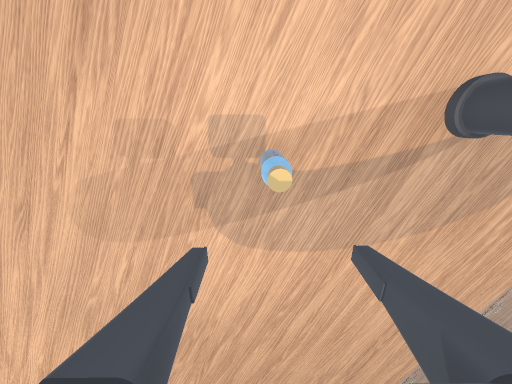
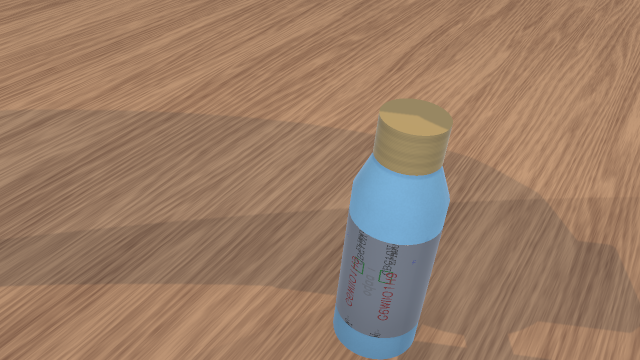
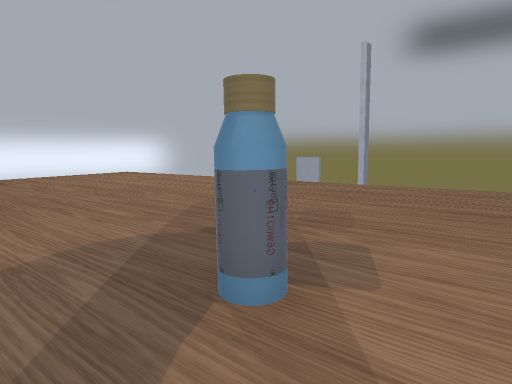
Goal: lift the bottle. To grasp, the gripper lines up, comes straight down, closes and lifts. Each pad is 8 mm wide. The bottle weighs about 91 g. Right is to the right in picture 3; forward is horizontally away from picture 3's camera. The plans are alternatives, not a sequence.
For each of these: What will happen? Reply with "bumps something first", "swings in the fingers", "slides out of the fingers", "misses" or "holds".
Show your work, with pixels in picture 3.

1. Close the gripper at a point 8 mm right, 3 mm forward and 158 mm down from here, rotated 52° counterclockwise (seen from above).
Open fingertips: (248, 120) and (326, 109)
Their height above the table: 101 mm
Way in: clear.
Between the pads: nothing. They close 8 mm to the side of it.
Answer: misses

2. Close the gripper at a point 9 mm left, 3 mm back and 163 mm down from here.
Open fingertips: (239, 117) and (265, 126)
Their height above the table: 96 mm
Way in: clear.
The fingers overlap it by 22 mm from their tips.
Width at the pads: 32 mm
Once gripped, the pads press on it about 20° from head-on.
Weight: about 91 g
Center of mass: (251, 200), 0 mm horizontally from the middle of where it's gripped
The pads can hold that.
Answer: holds

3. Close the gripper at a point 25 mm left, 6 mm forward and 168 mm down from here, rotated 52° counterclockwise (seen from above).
Open fingertips: (200, 136) and (262, 131)
Their height above the table: 90 mm
Way in: a finger hits the bottle at (267, 79).
Answer: bumps something first

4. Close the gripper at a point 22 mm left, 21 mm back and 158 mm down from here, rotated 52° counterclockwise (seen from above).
Open fingertips: (197, 117) and (270, 104)
Their height above the table: 101 mm
Way in: clear.
The fingers overlap it by 17 mm from their tips.
They meet a corner or a slope.
That's too steep for friction to hold.
Answer: slides out of the fingers

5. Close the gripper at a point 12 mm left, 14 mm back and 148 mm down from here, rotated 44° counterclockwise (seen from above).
Open fingertips: (221, 102) and (283, 83)
Their height above the table: 111 mm
Way in: clear.
The fingers overlap it by 7 mm from their tips.
Width at the pads: 27 mm
Once gripped, the pads press on it head-on.
Weight: about 91 g
Center of mass: (251, 200), 0 mm horizontally from the middle of where it's gripped
The pads can hold that.
Answer: holds

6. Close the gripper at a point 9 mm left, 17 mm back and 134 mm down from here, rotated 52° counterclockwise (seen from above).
Open fingertips: (219, 77) and (298, 51)
Their height above the table: 124 mm
Way in: clear.
Between the pads: nothing. They close 6 mm short of it.
Answer: misses

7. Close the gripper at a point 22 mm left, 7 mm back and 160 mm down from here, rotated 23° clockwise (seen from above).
Open fingertips: (188, 114) and (264, 122)
Their height above the table: 98 mm
Way in: clear.
The fingers overlap it by 19 mm from their tips.
They meet a corner or a slope.
That's too steep for friction to hold.
Answer: slides out of the fingers
